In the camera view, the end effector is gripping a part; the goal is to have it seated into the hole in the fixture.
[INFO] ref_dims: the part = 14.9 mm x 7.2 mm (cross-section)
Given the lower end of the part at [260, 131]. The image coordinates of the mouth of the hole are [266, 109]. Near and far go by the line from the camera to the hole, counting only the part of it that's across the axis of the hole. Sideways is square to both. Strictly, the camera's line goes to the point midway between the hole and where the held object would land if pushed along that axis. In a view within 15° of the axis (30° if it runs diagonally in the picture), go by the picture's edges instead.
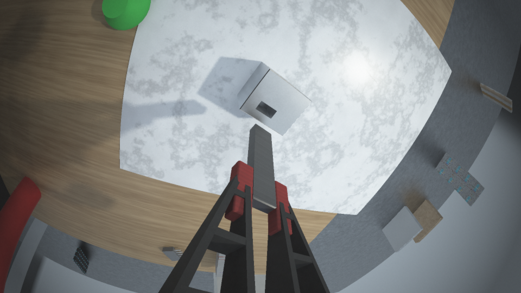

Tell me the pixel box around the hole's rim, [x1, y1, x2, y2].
[255, 100, 277, 118]
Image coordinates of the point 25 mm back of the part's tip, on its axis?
[260, 152]
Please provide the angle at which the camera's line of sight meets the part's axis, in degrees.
33
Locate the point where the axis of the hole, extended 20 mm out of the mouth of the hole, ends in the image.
[271, 120]
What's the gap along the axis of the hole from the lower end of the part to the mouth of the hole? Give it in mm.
11.9 mm
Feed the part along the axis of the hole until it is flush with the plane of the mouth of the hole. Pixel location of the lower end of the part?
[258, 124]
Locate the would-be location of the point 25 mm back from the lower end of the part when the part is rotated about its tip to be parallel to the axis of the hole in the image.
[266, 149]
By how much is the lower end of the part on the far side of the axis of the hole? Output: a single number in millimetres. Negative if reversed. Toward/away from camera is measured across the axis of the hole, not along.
9.5
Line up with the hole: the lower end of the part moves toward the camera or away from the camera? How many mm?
9.5 mm toward
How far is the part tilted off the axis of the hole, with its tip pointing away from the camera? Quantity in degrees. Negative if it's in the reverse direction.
-1
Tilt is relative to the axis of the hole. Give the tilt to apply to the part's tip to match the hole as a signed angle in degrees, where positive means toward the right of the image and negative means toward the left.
-10°
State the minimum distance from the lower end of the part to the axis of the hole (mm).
14.0
